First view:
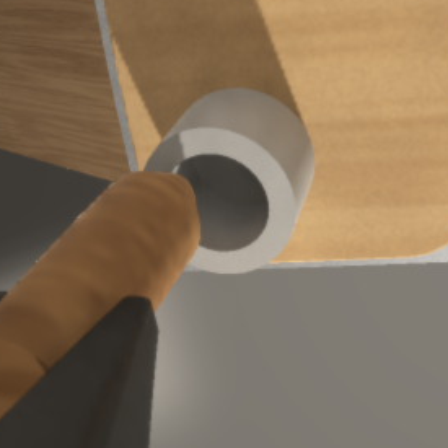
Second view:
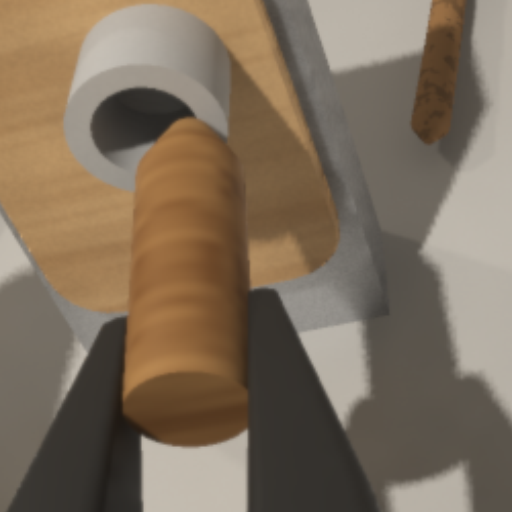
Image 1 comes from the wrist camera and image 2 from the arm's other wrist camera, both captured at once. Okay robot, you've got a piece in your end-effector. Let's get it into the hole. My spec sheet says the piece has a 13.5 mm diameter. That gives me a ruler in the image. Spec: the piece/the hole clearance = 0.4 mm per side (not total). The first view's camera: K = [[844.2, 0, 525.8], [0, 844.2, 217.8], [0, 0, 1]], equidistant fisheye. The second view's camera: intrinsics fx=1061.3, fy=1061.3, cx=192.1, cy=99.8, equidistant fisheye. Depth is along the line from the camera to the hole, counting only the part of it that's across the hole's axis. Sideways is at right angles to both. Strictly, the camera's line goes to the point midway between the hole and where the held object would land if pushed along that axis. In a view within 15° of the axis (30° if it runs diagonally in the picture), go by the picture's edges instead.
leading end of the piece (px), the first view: (173, 193)
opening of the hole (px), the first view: (216, 204)
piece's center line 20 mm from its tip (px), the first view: (110, 271)
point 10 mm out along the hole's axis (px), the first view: (194, 243)
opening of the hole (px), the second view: (145, 131)
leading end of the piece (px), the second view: (190, 135)
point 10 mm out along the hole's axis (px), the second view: (137, 183)
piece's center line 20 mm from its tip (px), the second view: (190, 247)
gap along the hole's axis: 0 mm
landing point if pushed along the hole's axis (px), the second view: (190, 133)
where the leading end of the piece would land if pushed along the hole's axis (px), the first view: (174, 192)
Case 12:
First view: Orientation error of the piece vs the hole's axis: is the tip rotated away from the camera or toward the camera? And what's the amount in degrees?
0°
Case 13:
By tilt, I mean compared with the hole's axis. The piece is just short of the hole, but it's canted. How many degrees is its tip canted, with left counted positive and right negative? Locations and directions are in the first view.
-3°
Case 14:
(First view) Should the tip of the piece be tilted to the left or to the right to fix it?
The tip should be tilted to the left.
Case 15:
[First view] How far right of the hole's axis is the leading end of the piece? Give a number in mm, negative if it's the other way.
-5
